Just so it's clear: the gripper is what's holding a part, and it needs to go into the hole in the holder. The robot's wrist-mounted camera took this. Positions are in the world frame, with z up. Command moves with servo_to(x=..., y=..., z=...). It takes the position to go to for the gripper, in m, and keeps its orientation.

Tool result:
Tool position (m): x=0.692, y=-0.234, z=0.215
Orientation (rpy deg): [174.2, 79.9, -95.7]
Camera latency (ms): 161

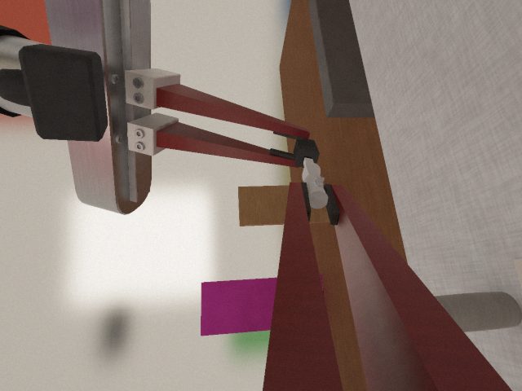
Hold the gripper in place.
servo_to(x=0.692, y=-0.234, z=0.215)
